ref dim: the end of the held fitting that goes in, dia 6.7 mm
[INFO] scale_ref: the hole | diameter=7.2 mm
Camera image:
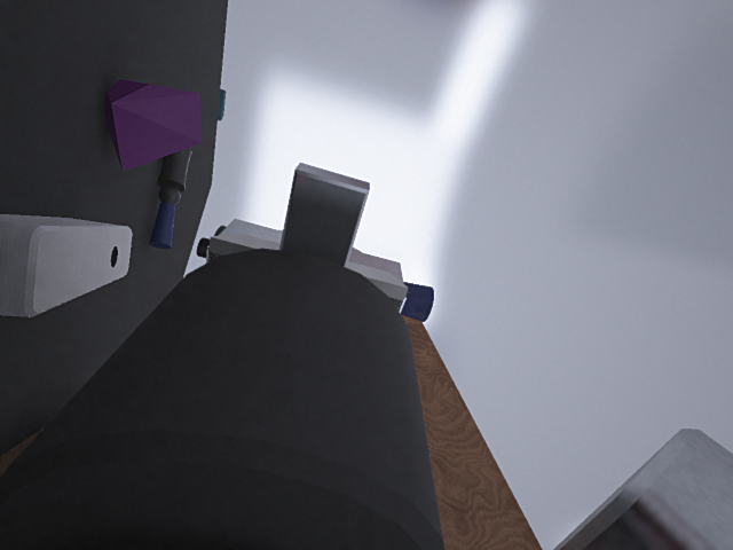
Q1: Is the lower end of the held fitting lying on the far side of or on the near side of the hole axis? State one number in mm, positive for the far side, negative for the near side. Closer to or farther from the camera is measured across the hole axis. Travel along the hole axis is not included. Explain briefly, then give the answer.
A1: Tip at [200, 246], hole at [114, 256]
Gap along the axis ≈ 25.8 mm
Pushed straight in, it lands at [110, 234]
Its miss has a component of 6.7 px to the near side
Scale that way ≈ 0.95 px/mm
Offset = 6.7 / 0.95 = 7.1 mm
=> -7.1
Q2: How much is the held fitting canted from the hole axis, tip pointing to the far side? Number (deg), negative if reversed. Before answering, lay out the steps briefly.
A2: If it were straight, the held fitting would be seen about 86° from end-on
It's seen about 73° from end-on
Its back end leans 86 - 73 = 13° to the near side, so its tip points to the far side
=> 13
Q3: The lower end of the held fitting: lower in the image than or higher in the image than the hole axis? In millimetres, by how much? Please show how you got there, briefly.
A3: Tip at [200, 246], hole at [114, 256]
Gap along the axis ≈ 25.8 mm
Pushed straight in, it lands at [110, 234]
Its miss has a component of 21.7 px toward the top of the picture
Scale that way ≈ 3.1 px/mm
Offset = 21.7 / 3.1 = 7.0 mm
=> 7.0 mm higher
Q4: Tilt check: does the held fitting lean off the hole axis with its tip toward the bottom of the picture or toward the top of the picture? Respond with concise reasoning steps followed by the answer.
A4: Tip at [200, 246]
50 mm back along its center line: [343, 283]
If it were straight, that would be at [341, 266]
The difference has a component of 16.7 px toward the bottom of the picture
At about 2.69 px/mm, that's 16.7 / 2.69 = 6.2 mm
Its back end leans asin(6.2 / 50) = 7° that way, so its tip points toward the top of the picture
=> up
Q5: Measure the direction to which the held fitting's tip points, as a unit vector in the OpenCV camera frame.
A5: [-0.96, -0.25, -0.13]
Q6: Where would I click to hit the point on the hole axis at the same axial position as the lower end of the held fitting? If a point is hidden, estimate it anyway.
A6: [199, 266]
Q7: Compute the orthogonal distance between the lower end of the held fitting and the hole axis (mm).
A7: 9.9
